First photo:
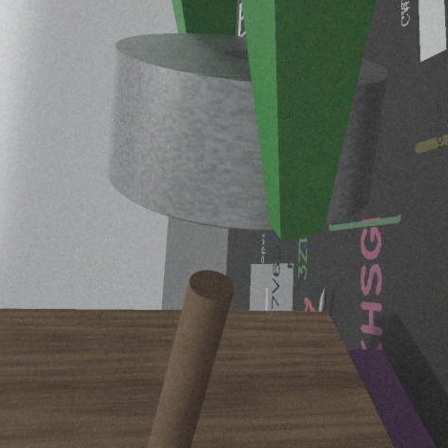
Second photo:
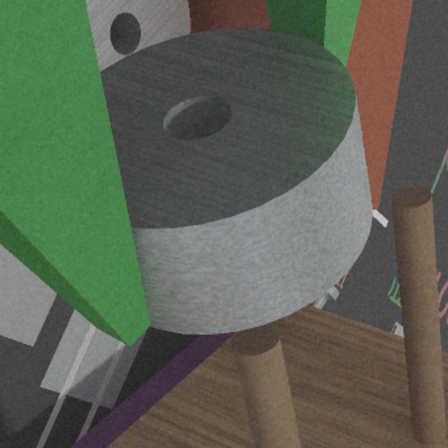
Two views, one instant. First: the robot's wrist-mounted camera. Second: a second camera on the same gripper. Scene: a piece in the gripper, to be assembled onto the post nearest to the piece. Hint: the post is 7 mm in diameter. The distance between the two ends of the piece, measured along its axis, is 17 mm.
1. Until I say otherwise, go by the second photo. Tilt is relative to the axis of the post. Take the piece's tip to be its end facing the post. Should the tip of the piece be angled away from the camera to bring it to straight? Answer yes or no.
no
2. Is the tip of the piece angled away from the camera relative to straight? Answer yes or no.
yes
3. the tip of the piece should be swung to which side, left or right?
left
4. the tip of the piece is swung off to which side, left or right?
right
